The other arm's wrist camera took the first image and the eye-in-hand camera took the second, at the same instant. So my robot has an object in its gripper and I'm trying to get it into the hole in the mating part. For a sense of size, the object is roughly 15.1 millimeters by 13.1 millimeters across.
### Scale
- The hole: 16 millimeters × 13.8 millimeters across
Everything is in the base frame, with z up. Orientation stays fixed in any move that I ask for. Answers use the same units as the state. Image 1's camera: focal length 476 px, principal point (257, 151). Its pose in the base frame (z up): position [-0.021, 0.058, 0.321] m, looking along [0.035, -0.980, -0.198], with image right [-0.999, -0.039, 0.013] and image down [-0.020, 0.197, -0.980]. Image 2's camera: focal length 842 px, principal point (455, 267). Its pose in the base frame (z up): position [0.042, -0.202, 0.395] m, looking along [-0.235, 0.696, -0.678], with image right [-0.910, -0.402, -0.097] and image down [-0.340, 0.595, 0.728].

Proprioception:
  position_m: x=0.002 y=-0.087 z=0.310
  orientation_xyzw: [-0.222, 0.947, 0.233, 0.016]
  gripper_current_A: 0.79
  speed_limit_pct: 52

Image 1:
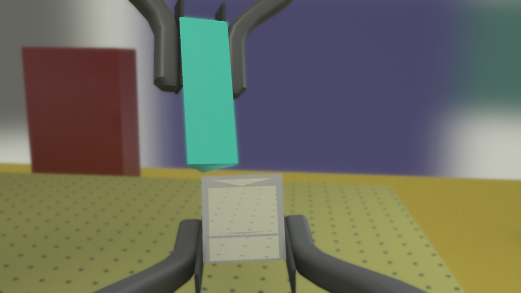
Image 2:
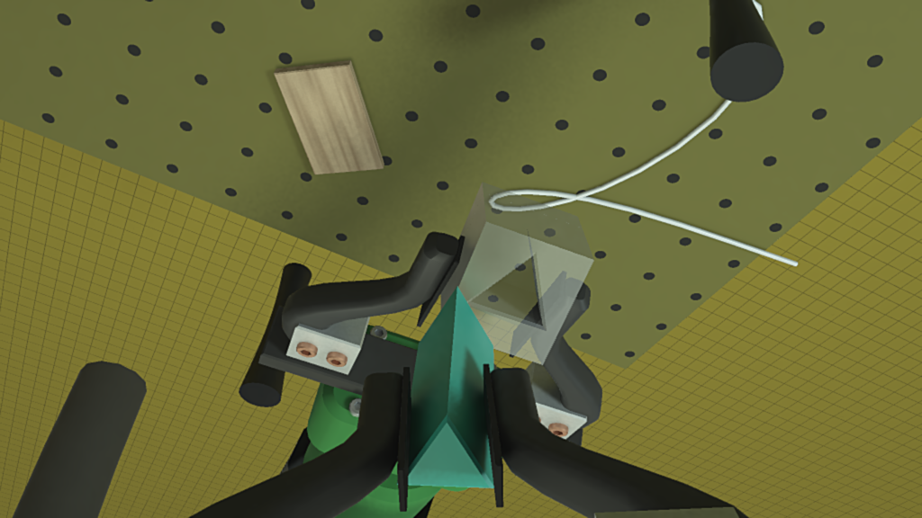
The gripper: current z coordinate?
0.310 m
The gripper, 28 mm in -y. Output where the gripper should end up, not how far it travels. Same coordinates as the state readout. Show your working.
Now at x=0.002 y=-0.087 z=0.310
Move by x=0.000 y=-0.028 z=0.000
x: 0.002 + 0.000 = 0.002
y: -0.087 - 0.028 = -0.115
z: 0.310 + 0.000 = 0.310
Answer: x=0.002 y=-0.115 z=0.310
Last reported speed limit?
52%
